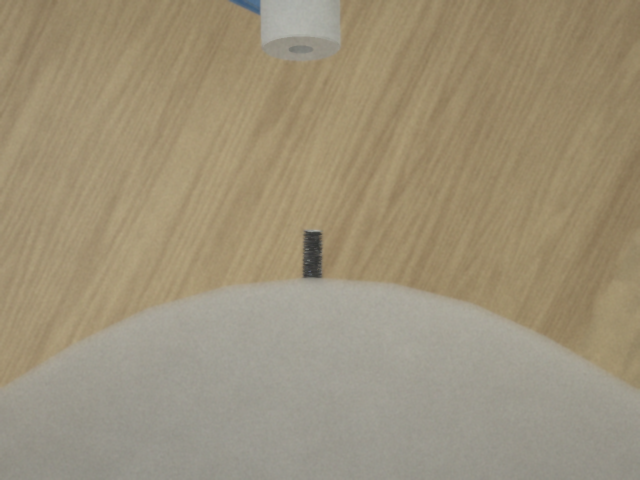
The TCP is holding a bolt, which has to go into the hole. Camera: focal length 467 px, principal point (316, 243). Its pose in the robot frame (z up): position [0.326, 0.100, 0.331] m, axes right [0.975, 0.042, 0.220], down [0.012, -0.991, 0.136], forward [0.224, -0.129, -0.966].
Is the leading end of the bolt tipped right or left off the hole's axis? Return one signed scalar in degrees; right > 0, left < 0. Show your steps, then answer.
Leading end at (313, 229)
10 mm back along its center line: (312, 266)
If it were straight, that would be at (313, 266)
The difference has a component of 1.2 px left
At about 3.74 px/mm, that's 1.2 / 3.74 = 0.3 mm
Its back end leans asin(0.3 / 10) = 2° that way, so its leading end points right
Answer: 2
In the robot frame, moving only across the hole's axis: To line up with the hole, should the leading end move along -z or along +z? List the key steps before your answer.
Move right ≈ -2.6 mm, along [0.98, 0.05, 0.20]
Move to the far side ≈ 2.1 mm, along [0.20, -0.04, -0.98]
z: -2.6 × 0.2 + 2.1 × -0.98 = -2.6 mm
Answer: -z
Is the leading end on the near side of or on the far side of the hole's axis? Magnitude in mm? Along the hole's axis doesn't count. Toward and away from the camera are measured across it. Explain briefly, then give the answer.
Leading end at (313, 229), hole at (301, 49)
Gap along the axis ≈ 46.8 mm
Pushed straight in, it lands at (310, 46)
Its miss has a component of 2.6 px to the near side
Scale that way ≈ 1.26 px/mm
Offset = 2.6 / 1.26 = 2.1 mm
Answer: near side, 2.1 mm
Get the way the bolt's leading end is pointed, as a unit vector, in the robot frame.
[-0.01, 1.00, -0.04]
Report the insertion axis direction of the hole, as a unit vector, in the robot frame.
[-0.04, 1.00, -0.05]
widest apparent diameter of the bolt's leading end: 22 px
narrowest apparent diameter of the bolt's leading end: 1 px
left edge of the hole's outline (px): (288, 49)
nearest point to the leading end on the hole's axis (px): (303, 229)
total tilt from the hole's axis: 2°
